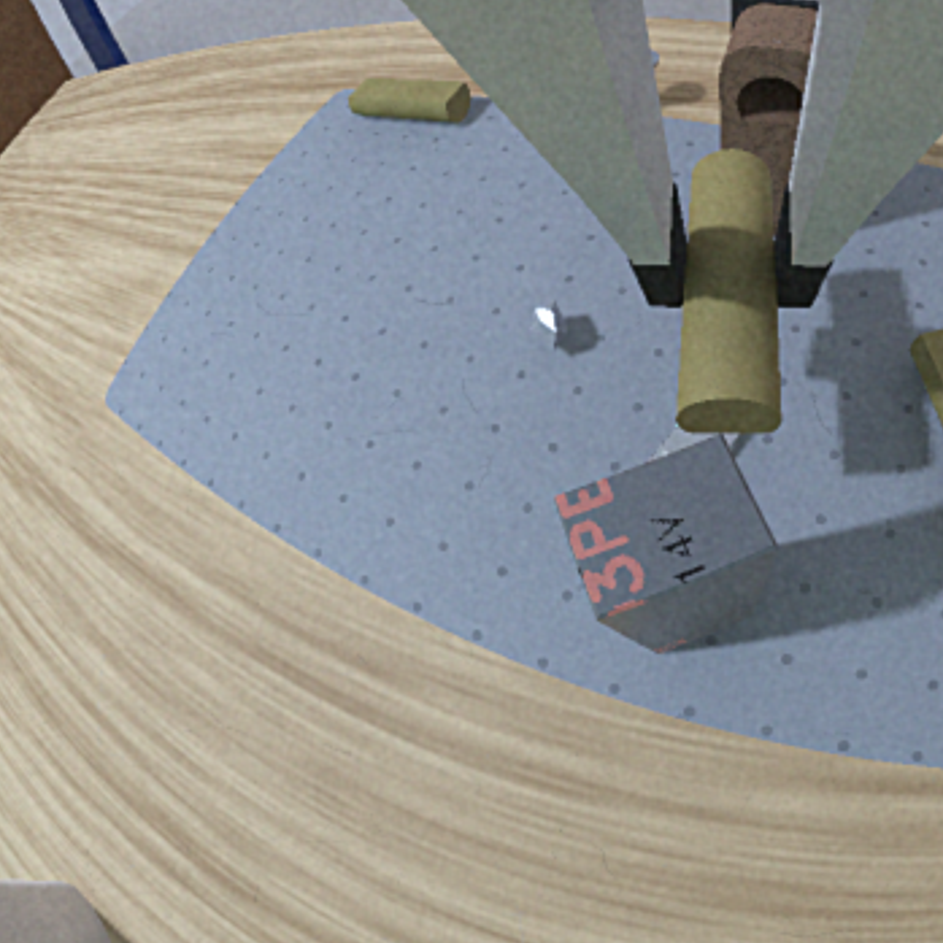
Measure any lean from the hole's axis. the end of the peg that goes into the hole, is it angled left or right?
left

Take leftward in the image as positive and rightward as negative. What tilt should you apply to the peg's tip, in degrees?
-9°

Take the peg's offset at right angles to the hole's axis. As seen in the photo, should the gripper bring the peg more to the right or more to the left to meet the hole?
It should bring it more to the right.

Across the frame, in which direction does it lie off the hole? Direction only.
left
